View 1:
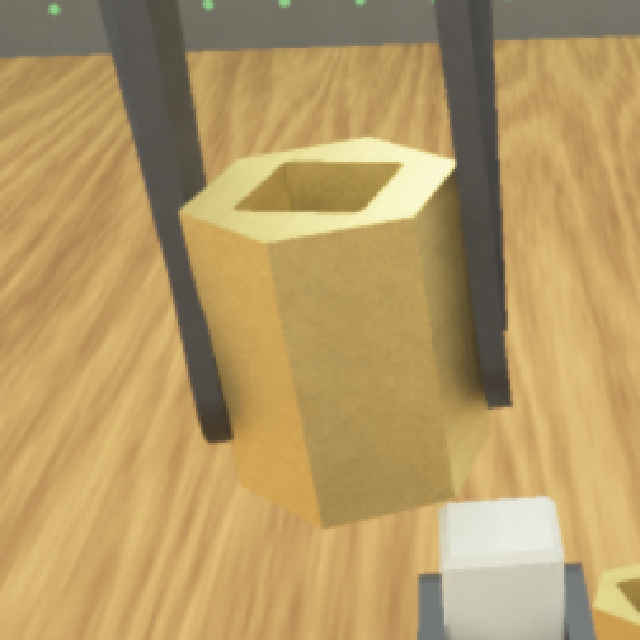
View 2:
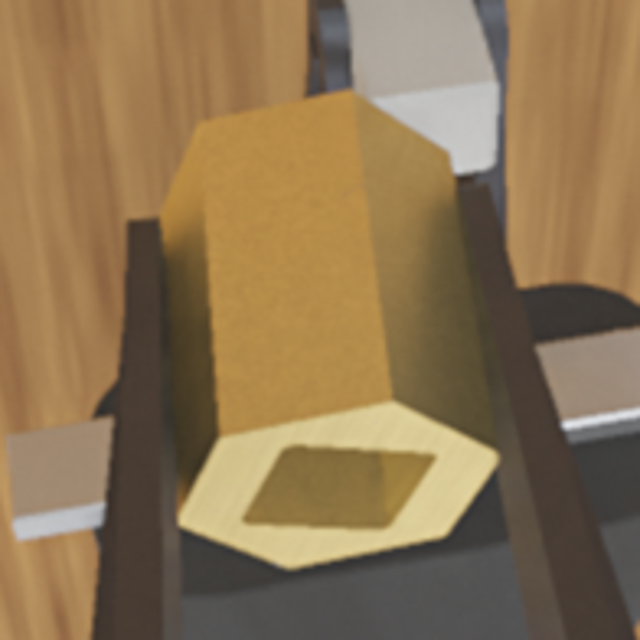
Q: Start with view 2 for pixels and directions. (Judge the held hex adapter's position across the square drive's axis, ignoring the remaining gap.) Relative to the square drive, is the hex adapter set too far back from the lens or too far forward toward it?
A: Too far forward toward the lens, 6.6 mm.

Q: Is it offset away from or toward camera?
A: Toward

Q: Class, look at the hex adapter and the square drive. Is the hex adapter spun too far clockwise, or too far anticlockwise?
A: clockwise

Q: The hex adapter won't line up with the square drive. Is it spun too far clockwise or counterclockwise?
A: It's spun 19° too far clockwise.

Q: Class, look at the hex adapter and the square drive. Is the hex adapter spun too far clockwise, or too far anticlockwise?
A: clockwise

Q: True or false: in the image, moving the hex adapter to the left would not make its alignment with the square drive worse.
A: False

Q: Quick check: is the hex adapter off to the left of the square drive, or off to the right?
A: It's off to the left.

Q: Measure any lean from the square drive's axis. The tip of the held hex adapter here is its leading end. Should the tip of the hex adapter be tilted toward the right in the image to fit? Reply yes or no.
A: no
